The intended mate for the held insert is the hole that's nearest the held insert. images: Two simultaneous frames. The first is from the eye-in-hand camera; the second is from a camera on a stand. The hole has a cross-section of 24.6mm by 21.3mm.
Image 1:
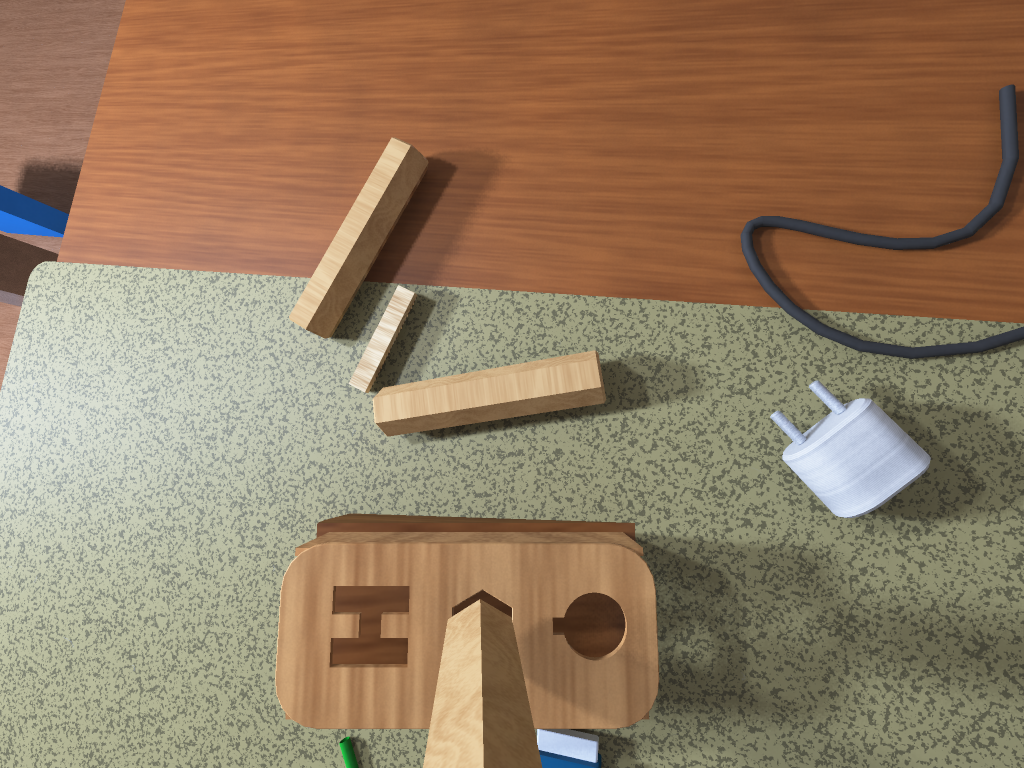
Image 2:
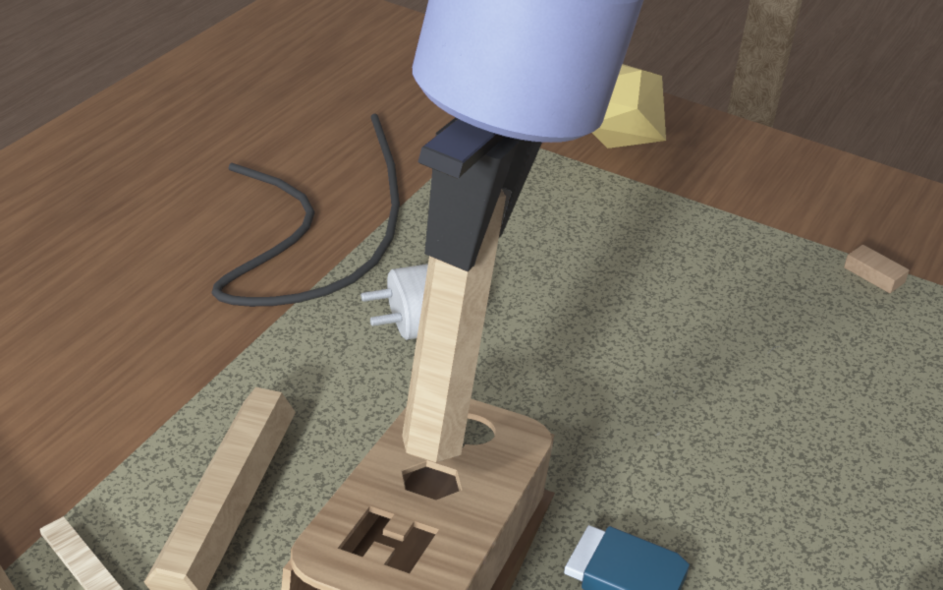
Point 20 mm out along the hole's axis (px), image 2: (437, 436)
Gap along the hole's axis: 14 mm
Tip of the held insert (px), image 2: (430, 447)
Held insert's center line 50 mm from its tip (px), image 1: (481, 726)
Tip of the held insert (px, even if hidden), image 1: (479, 636)
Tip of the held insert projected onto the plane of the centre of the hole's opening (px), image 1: (482, 620)
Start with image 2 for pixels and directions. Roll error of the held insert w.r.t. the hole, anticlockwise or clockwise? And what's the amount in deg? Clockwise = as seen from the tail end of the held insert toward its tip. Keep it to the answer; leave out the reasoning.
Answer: 0 degrees
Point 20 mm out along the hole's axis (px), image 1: (478, 650)
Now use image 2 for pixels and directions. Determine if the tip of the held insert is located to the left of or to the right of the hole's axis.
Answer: Left
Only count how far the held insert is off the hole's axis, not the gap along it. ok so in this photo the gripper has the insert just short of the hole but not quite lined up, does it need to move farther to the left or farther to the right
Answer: farther to the right
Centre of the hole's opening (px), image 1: (482, 626)
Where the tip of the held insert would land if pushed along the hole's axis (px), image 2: (426, 478)
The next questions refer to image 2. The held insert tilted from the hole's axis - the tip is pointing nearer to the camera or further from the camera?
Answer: Nearer
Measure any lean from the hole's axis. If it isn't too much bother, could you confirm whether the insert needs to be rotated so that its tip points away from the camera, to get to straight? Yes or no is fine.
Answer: Yes
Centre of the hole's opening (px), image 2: (431, 479)
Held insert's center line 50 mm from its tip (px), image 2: (450, 329)
